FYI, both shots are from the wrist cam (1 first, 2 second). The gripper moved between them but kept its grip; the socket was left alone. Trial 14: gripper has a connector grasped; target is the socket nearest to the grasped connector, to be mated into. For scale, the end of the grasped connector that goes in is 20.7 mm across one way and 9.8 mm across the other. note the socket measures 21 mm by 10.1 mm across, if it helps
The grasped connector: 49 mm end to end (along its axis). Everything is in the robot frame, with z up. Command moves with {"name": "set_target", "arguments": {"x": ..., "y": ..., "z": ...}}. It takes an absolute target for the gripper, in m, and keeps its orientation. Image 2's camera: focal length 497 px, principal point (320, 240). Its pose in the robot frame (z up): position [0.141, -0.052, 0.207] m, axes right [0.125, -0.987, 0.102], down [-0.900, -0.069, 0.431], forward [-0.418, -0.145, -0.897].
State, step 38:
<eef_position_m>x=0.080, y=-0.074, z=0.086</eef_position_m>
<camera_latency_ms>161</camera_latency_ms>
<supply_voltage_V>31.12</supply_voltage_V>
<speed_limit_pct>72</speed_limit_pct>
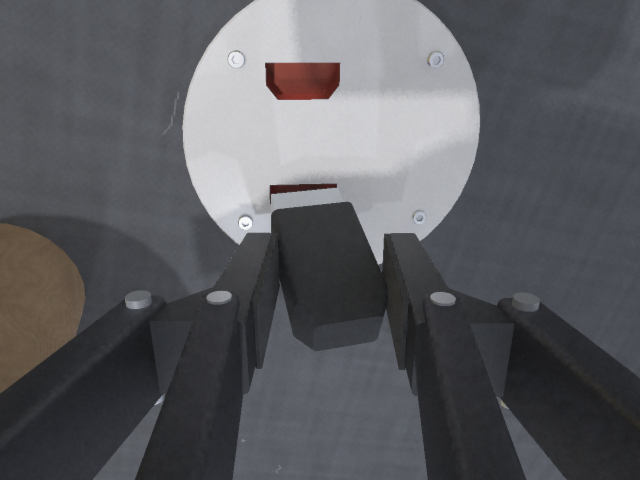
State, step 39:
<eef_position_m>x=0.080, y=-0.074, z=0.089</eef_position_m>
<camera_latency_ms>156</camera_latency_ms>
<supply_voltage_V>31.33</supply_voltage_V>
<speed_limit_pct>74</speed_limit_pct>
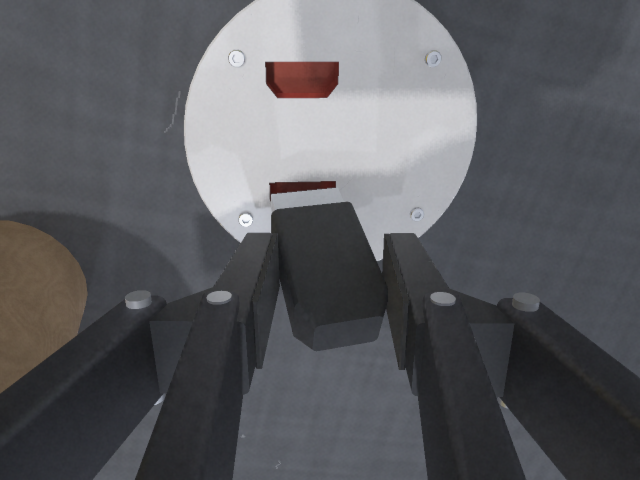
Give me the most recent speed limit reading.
74%
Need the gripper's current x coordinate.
0.080 m
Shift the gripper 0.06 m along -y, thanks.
{"name": "set_target", "arguments": {"x": 0.080, "y": -0.134, "z": 0.089}}
